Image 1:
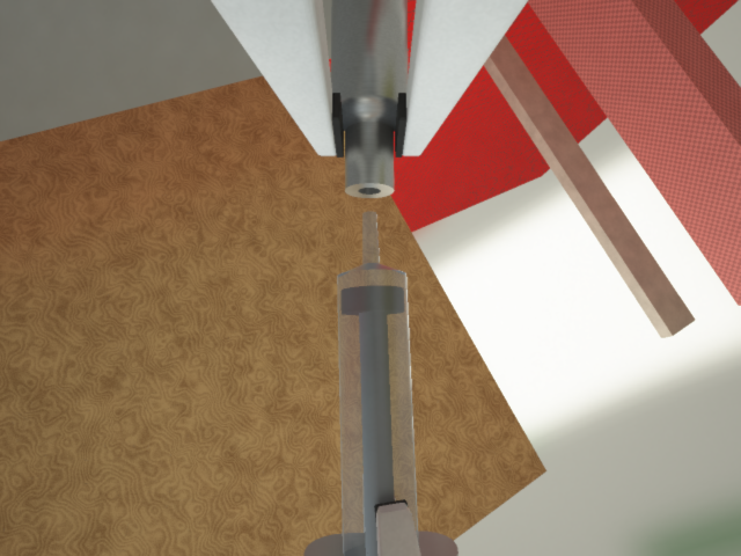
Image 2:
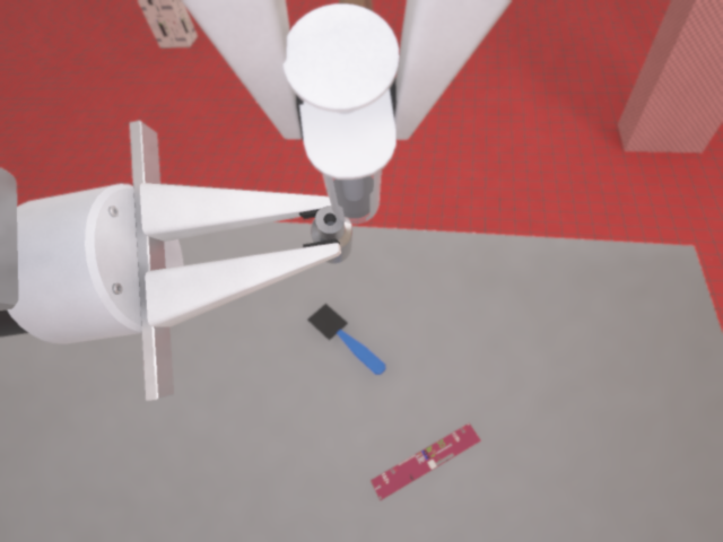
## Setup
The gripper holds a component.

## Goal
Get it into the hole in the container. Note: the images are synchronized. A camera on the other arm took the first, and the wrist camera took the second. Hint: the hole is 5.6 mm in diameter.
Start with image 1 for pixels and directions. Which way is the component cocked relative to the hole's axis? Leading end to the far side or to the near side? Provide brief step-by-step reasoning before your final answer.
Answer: If it were straight, the component would be seen about 75° from end-on
It's seen about 73° from end-on
Its tail end leans 75 - 73 = 2° to the near side, so its leading end points to the far side
So: Far side
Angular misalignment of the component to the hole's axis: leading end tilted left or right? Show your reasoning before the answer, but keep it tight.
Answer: Leading end at (369, 213)
50 mm back along its center line: (376, 403)
If it were straight, that would be at (369, 402)
The difference has a component of 6.2 px right
At about 3.91 px/mm, that's 6.2 / 3.91 = 1.6 mm
Its tail end leans asin(1.6 / 50) = 2° that way, so its leading end points left
So: Left
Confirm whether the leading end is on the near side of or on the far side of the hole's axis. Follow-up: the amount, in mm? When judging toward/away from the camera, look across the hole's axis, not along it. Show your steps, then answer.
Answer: Image 1: leading end at (369, 213), hole at (369, 191)
Image 2: leading end at (356, 214), hole at (329, 219)
Let g be the gap along the axis, d the offset away from image 1's camera, and s the offset to the right in image 1
s ≈ 0.1 mm
In image 1 it looks 6.0 mm out along the axis: 0.95 g + 0.3 d = 6.0
In image 2 it looks 11.1 mm across the axis (right is positive): 1.0 d + 0.02 s = 11.1
Solving: g = 2.8 mm, d = 11.1 mm
So: Far side, 11.1 mm
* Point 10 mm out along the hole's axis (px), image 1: (369, 230)
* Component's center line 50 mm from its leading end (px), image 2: (351, 164)
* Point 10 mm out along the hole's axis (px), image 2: (328, 212)
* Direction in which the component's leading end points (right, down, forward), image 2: [0.02, 0.17, 0.98]
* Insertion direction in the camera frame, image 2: [-0.03, 0.15, 0.99]
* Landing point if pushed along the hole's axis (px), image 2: (356, 216)
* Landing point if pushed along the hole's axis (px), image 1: (369, 203)
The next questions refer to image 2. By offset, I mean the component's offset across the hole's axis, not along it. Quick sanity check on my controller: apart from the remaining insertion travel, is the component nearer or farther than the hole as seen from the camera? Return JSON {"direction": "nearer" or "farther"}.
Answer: {"direction": "farther"}
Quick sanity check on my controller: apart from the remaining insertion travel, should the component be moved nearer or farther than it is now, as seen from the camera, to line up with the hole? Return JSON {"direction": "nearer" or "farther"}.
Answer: {"direction": "nearer"}
